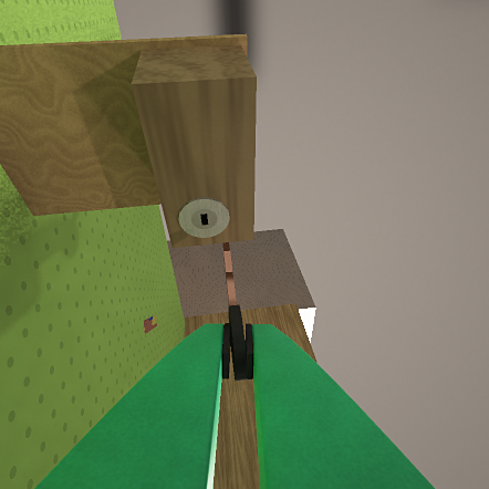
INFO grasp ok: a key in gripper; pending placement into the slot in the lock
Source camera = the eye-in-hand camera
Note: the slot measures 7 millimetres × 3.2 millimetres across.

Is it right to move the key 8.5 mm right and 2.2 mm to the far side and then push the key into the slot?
Not yet. That move goes the wrong way. Tilt the key's tail end 6° to the near side, pivoting on its tip. Shift the key 8.5 mm left and 2.2 mm to the far side. Then guide it straight in.
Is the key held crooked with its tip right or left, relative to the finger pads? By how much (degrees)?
7° left
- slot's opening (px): (204, 219)
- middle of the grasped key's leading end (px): (225, 243)
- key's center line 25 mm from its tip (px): (231, 293)
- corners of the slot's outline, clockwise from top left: (200, 214), (207, 213), (208, 224), (201, 225)
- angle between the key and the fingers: 39°
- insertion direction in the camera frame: [-0.14, -0.71, 0.69]
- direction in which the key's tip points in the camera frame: [-0.12, -0.79, 0.61]
